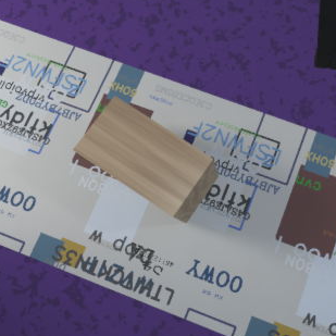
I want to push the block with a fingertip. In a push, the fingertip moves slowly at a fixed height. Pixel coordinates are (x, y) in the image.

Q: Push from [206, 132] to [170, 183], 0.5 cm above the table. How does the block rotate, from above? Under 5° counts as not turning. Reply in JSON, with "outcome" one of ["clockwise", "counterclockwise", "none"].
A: {"outcome": "clockwise"}

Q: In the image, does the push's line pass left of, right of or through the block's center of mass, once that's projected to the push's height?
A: Right of it

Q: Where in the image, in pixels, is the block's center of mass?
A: [153, 164]

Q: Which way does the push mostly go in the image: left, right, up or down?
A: down
